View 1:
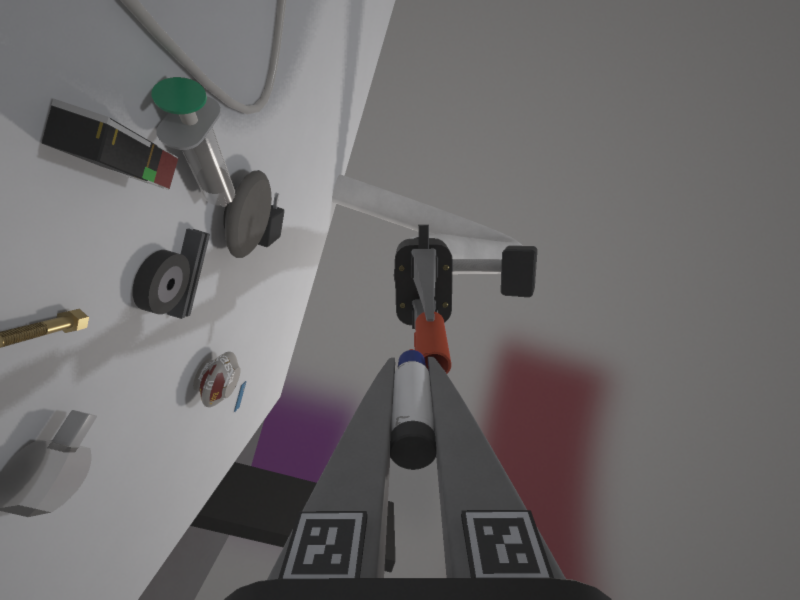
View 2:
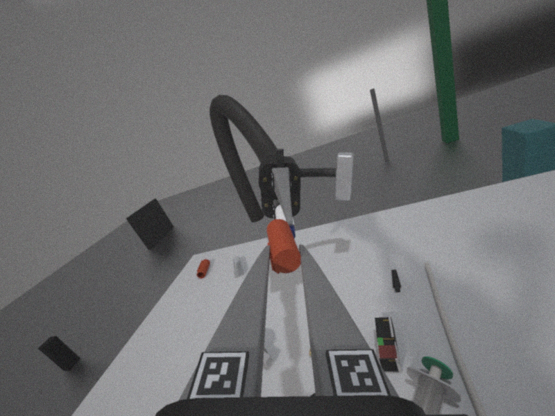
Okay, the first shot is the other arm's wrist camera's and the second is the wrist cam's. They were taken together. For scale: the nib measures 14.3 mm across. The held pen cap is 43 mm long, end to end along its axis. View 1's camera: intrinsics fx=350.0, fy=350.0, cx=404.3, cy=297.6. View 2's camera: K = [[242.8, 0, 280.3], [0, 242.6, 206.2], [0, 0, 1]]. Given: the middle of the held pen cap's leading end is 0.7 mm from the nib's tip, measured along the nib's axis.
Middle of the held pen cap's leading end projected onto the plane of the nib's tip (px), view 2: (278, 228)
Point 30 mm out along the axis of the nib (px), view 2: (293, 263)

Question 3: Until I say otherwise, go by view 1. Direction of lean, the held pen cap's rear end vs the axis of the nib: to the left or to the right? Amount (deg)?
0 deg
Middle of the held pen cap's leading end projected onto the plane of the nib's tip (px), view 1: (434, 366)
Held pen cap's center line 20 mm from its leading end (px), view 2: (281, 242)
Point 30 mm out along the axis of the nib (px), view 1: (411, 325)
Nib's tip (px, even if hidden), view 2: (289, 240)
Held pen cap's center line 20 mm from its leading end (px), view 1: (431, 344)

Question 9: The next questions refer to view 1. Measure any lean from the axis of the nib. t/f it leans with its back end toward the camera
true

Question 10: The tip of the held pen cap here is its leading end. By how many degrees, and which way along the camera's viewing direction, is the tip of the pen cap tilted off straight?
4° away from the camera
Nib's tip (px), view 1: (411, 352)
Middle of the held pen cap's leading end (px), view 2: (278, 229)

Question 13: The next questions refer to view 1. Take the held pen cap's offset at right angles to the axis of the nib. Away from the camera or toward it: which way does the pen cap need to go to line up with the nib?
toward
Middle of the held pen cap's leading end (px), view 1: (434, 365)
